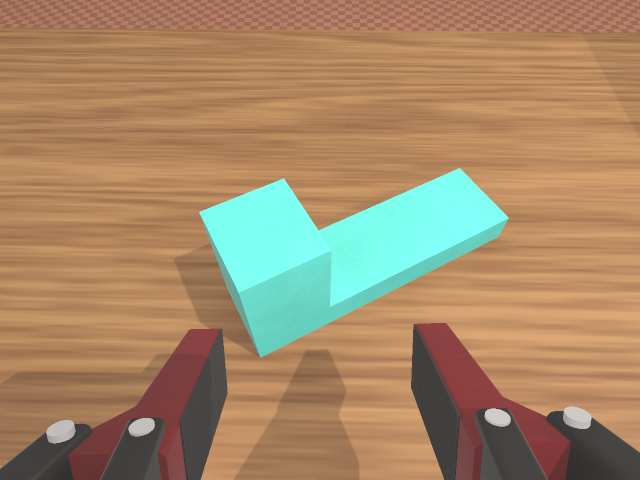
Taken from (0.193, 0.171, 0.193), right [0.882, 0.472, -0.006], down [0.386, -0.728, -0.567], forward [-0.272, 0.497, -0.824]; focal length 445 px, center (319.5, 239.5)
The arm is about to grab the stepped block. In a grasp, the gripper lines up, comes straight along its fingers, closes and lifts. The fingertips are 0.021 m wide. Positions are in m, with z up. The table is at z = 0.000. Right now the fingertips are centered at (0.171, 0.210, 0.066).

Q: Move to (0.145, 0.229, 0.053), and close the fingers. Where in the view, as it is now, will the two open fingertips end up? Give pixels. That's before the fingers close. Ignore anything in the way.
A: (202, 294) and (357, 290)

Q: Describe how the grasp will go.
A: A finger catches its edge, and pushes it aside.
